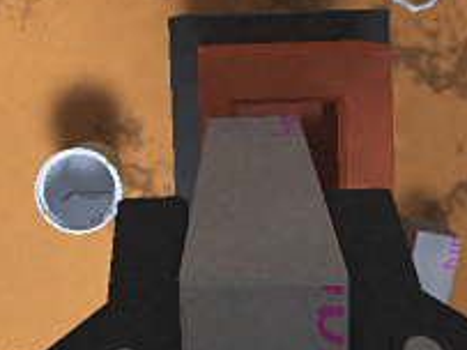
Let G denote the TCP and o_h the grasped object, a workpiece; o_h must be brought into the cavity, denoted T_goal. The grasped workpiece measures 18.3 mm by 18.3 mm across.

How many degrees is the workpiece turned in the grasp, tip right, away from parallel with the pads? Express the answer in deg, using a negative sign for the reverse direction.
3.6
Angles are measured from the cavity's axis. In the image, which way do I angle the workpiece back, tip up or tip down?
Tip down
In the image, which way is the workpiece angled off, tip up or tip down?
Tip up
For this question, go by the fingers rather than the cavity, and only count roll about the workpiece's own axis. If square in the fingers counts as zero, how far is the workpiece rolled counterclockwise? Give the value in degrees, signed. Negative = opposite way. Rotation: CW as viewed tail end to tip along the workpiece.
0.2
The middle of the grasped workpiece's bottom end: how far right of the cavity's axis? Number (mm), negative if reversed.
-7.7
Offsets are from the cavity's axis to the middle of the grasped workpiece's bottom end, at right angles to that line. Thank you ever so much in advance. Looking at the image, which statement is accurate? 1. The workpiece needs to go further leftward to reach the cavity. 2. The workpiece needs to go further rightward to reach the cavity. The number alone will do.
2
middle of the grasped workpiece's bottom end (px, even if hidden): (254, 158)
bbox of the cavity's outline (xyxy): [236, 102, 341, 207]
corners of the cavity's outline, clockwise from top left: (236, 106), (338, 102), (341, 203), (239, 207)
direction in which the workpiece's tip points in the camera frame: [0.04, -0.16, 0.99]
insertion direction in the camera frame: [-0.02, -0.05, 1.00]
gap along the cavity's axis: 3.2 mm
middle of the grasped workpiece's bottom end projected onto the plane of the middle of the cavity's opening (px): (253, 155)
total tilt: 7.2°
